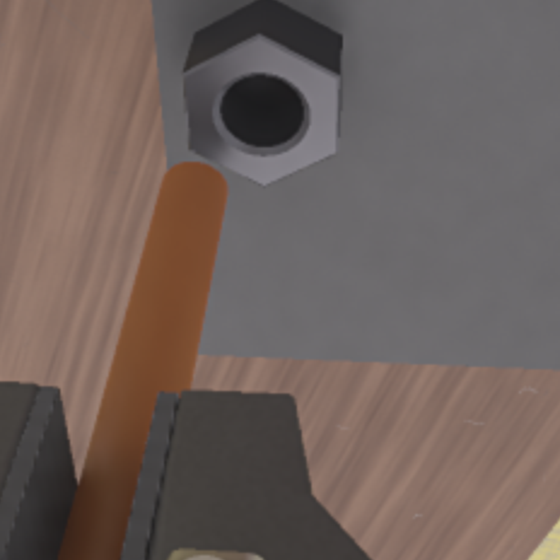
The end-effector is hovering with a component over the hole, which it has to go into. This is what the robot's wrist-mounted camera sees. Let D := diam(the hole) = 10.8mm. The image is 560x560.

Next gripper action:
Tilt the component's rear end 3° closer to the camera, pivoting on its tip. Shift the component 0.6 cm right and 0.9 cm closer to the camera. Then slide it straight in.
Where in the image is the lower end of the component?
(194, 188)
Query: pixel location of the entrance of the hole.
(261, 115)
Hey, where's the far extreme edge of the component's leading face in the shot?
(190, 213)
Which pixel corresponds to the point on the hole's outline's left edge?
(219, 106)
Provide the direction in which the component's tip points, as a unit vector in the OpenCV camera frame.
[0.10, -0.58, 0.81]
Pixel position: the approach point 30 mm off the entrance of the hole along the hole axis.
(236, 267)
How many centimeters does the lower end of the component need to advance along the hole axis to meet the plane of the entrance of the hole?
0.6 cm
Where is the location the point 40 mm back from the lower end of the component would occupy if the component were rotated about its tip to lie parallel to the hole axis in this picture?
(136, 430)
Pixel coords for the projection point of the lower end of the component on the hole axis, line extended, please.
(257, 139)
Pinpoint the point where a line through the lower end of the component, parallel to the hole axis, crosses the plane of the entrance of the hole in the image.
(200, 163)
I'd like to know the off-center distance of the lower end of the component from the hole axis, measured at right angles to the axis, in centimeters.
1.1 cm
